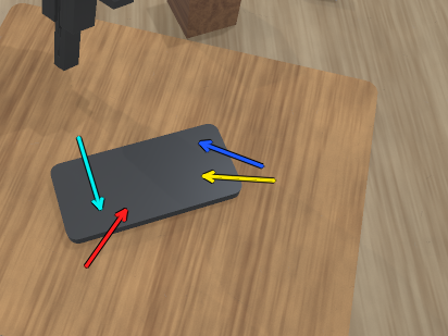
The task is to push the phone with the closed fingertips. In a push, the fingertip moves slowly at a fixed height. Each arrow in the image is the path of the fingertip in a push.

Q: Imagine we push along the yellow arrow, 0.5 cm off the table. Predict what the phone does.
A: It slides along with almost no turn.
